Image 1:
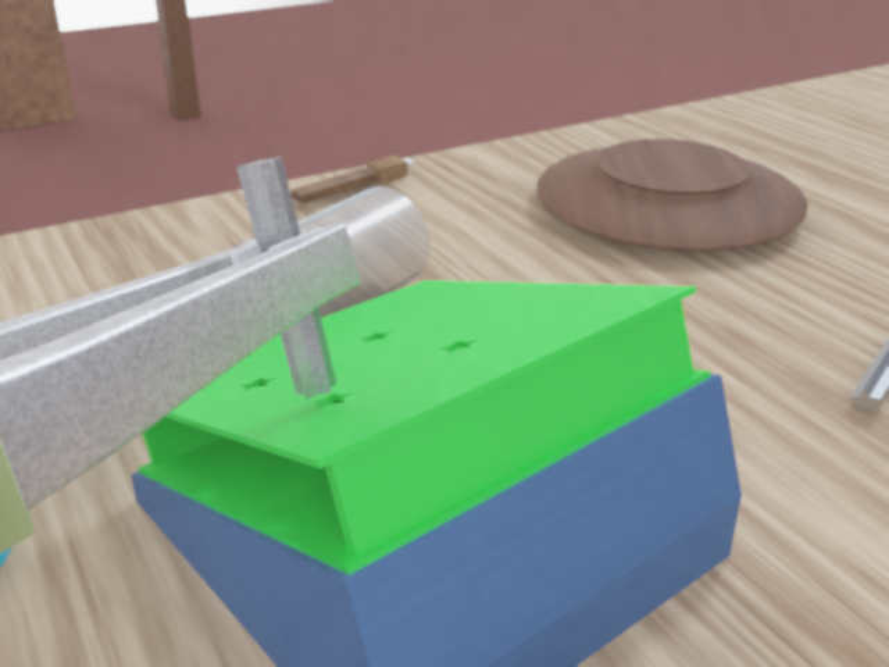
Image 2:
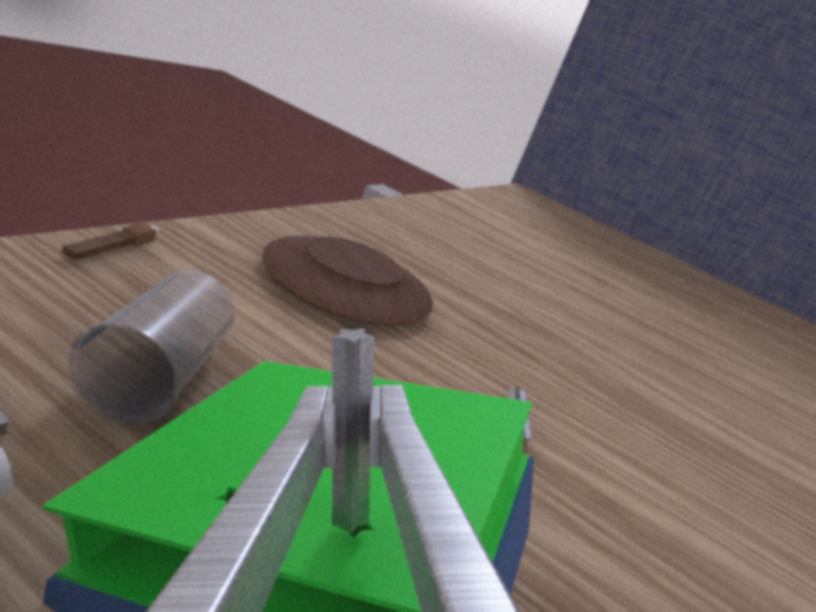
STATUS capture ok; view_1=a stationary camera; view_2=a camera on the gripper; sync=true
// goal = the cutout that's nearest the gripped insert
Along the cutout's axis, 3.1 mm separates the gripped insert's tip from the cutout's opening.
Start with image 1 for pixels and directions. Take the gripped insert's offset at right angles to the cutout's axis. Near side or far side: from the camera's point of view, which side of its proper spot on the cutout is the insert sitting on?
Near side
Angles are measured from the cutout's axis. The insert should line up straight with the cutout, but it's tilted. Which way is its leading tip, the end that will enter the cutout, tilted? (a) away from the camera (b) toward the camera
a
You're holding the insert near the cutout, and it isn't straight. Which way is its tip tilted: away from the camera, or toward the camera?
away
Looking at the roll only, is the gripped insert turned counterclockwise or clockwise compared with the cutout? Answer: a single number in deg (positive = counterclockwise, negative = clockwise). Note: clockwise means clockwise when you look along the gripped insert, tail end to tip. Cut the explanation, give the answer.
+10
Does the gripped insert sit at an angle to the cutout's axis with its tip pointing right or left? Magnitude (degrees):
left, 1°
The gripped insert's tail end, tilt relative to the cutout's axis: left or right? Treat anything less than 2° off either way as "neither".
neither
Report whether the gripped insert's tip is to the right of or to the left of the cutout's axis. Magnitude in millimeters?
left, 3 mm
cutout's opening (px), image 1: (331, 399)
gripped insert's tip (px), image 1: (317, 390)
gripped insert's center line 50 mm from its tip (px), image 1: (259, 163)
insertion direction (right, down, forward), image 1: [0.22, 0.95, 0.23]
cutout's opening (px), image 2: (355, 524)
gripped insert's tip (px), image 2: (350, 520)
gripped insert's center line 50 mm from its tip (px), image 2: (352, 335)
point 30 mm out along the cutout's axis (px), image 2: (353, 420)
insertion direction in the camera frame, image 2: [0.00, 0.95, 0.30]
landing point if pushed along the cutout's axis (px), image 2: (350, 531)
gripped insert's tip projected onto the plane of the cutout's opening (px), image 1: (320, 404)
